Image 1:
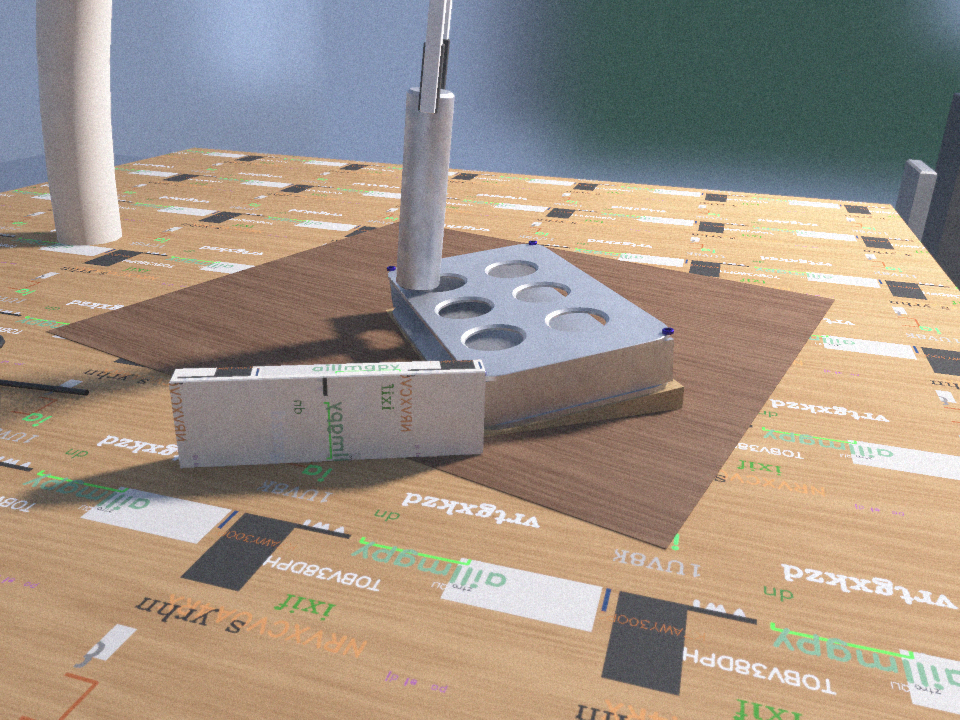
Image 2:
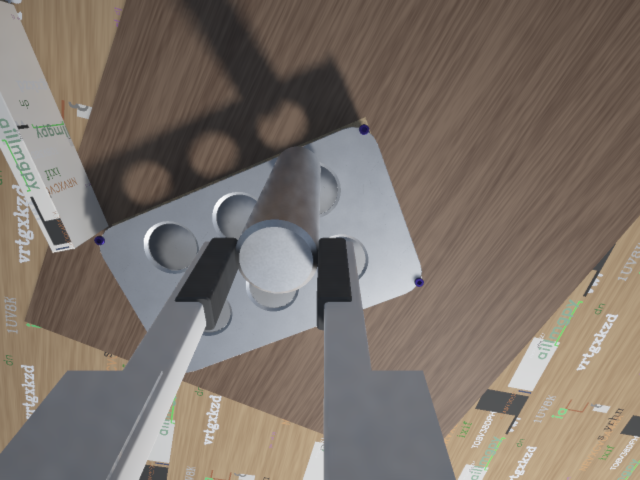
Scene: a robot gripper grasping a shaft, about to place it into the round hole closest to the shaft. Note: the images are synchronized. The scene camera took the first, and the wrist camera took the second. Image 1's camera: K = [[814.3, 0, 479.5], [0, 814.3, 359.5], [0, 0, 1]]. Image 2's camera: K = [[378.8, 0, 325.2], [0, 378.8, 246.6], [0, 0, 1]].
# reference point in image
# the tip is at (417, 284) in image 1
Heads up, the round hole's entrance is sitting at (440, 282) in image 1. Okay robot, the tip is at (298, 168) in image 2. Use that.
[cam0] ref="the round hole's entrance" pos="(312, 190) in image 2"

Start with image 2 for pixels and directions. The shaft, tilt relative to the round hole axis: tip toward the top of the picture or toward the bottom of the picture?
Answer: up

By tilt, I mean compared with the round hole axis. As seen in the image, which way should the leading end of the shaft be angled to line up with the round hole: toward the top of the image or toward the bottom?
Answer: bottom

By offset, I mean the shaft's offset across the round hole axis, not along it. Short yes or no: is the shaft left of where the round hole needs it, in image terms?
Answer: Yes

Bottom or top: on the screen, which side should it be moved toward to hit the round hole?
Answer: bottom

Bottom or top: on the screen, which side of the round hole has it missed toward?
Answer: top
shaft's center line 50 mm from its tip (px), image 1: (422, 215)
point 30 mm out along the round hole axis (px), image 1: (436, 242)
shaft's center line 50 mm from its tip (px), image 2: (292, 191)
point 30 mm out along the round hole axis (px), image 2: (310, 197)
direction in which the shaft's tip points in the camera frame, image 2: [0.00, -0.44, 0.90]
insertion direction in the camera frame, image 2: [0.00, -0.28, 0.96]
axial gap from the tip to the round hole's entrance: 2 mm
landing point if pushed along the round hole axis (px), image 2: (298, 168)
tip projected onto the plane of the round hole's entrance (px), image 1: (417, 288)
